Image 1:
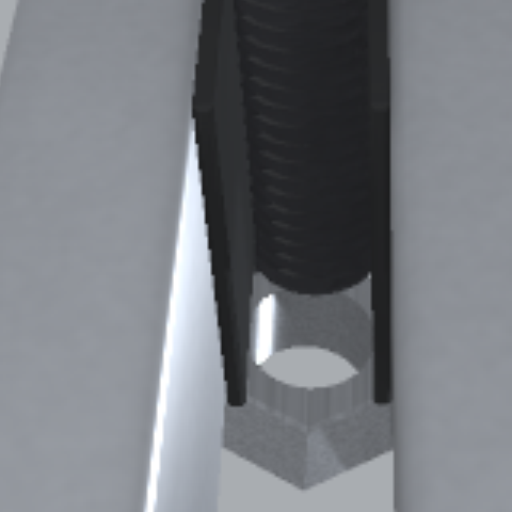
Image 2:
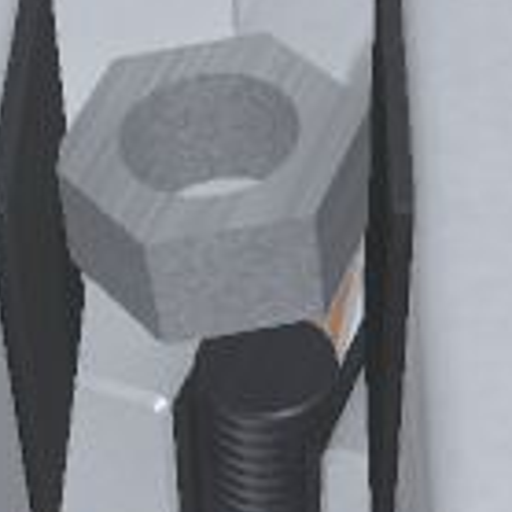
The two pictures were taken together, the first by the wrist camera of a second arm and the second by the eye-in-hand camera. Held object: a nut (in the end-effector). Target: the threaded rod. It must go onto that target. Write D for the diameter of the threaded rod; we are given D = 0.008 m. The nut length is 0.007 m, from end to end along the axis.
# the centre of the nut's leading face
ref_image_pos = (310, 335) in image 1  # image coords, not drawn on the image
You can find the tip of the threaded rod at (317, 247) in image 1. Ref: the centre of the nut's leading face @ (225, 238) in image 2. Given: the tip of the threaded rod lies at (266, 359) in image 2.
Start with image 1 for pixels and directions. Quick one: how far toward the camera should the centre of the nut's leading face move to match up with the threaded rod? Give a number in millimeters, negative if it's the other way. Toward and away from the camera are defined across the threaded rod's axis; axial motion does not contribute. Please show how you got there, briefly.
Image 1: leading end at (310, 335), threaded rod at (317, 247)
Image 2: leading end at (225, 238), threaded rod at (266, 359)
Let g be the gap along the axis, d the offset away from image 1's camera, and s the offset to the right in image 1
s ≈ -0.7 mm
In image 1 it looks 5.6 mm out along the axis: 0.67 g - 0.74 d = 5.6
In image 2 it looks -1.9 mm across the axis (right is positive): -0.42 d + 0.91 s = -1.9
Solving: g = 11.7 mm, d = 3.0 mm
Answer: 3.0

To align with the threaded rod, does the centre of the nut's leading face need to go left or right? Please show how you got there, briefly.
Leading end at (310, 335), threaded rod at (317, 247)
Gap along the axis ≈ 11.5 mm
Pushed straight on, it lands at (303, 212)
Its miss has a component of 12.6 px left
Scale that way ≈ 16.95 px/mm
Offset = 12.6 / 16.95 = 0.7 mm
Answer: right

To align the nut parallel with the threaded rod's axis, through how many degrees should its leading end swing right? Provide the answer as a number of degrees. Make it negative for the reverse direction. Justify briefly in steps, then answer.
Leading end at (310, 335)
10 mm back along its center line: (304, 423)
If it were straight, that would be at (315, 426)
The difference has a component of 11.5 px left
At about 14.48 px/mm, that's 11.5 / 14.48 = 0.8 mm
Its rear end leans asin(0.8 / 10) = 5° that way, so its leading end points right
Answer: -5
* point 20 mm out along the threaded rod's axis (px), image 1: (327, 447)
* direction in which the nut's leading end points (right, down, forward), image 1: [0.07, -0.69, -0.72]
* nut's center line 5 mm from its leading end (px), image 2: (213, 161)
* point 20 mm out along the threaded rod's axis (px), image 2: (262, 70)
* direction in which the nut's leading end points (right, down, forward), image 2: [0.12, 0.69, 0.72]
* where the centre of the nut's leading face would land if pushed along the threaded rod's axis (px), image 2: (230, 393)
